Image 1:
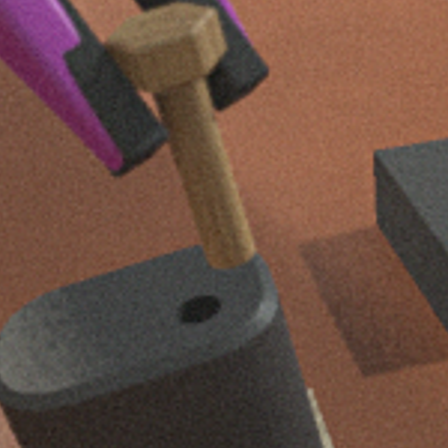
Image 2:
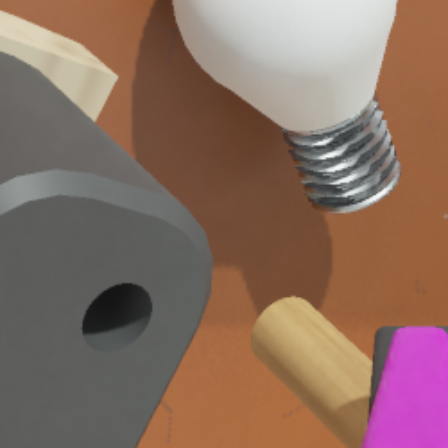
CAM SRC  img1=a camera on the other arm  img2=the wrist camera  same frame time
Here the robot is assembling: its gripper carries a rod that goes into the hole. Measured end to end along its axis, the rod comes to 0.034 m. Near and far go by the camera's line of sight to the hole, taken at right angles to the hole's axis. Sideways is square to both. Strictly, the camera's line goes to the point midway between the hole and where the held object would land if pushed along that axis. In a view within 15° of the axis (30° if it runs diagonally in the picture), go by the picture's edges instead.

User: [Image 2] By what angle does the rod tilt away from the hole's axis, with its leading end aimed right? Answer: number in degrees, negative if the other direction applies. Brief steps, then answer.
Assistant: Leading end at (282, 330)
10 mm back along its center line: (340, 385)
If it were straight, that would be at (340, 385)
The difference has a component of 0.0 px right
At about 11.84 px/mm, that's 0.0 / 11.84 = 0.0 mm
Its rear end leans asin(0.0 / 10) = 0° that way
Answer: 0

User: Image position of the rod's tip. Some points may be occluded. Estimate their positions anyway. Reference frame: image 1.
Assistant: (231, 254)

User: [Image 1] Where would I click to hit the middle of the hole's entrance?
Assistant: (198, 309)

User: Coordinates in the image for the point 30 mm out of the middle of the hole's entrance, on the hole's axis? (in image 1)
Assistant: (135, 128)

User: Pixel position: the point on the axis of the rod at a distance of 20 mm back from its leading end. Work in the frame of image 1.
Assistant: (189, 123)

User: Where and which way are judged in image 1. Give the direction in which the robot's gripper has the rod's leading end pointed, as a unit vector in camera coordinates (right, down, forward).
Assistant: [0.24, 0.82, 0.53]

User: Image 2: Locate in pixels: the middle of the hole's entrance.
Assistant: (117, 317)

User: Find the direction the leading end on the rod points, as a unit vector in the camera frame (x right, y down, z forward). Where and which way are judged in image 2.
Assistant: [-0.58, -0.30, 0.76]

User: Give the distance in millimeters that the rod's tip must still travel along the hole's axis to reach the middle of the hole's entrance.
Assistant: 12.0 mm

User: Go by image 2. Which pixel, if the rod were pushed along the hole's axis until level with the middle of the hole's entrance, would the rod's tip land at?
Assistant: (220, 269)

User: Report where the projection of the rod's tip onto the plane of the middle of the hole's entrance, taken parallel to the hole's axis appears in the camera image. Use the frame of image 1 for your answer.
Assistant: (253, 325)
